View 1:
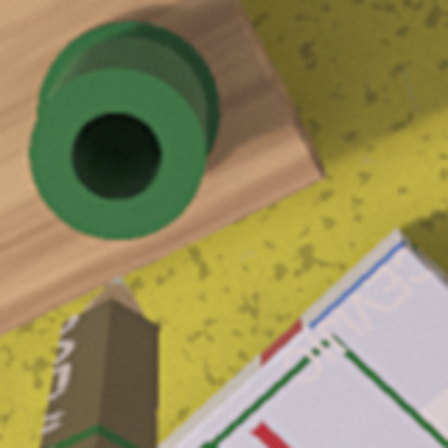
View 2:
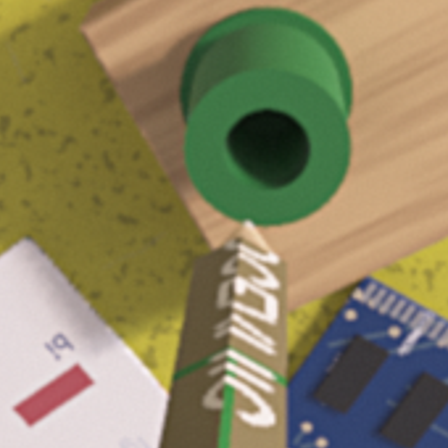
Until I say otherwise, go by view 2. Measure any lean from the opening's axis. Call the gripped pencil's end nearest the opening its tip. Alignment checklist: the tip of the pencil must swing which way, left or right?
left
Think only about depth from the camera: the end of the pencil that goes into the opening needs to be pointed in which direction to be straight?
Toward the camera
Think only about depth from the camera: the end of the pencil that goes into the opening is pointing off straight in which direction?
Away from the camera
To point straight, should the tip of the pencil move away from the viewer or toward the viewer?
toward
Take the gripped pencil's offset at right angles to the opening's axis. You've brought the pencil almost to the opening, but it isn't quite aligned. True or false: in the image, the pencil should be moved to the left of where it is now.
False
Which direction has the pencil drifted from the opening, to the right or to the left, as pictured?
It has drifted to the left.
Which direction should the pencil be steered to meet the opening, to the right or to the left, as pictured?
It should be steered to the right.
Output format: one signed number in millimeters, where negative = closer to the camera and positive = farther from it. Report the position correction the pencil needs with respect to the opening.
4
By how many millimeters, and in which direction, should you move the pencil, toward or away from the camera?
4 mm away from the camera
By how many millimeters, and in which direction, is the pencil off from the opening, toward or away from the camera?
4 mm toward the camera
